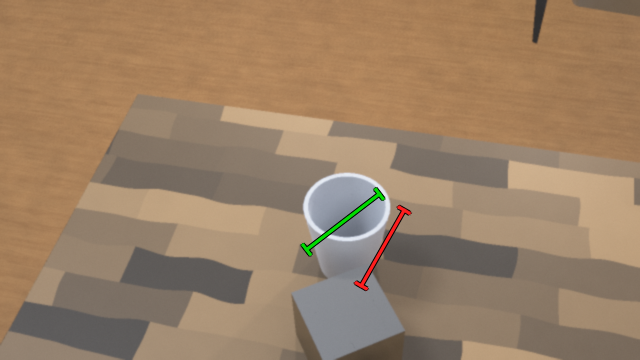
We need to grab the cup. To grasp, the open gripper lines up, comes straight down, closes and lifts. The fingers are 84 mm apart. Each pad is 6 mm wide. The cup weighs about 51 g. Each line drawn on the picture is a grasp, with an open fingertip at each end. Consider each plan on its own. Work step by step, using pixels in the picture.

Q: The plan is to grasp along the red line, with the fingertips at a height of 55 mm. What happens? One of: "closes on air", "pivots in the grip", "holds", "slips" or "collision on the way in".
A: Open fingertips: (361, 285) and (404, 210)
Way in: a finger hits the solid steel cube at (362, 283).
Answer: collision on the way in

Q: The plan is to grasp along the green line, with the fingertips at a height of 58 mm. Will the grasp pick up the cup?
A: Open fingertips: (306, 249) and (379, 194)
Way in: clear.
The fingers overlap it by 22 mm from their tips.
Width at the pads: 69 mm
Once gripped, the pads press on it head-on.
Weight: about 51 g
Center of mass: (347, 236), 3 mm horizontally from the middle of where it's gripped
The pads can hold that.
Answer: Yes.
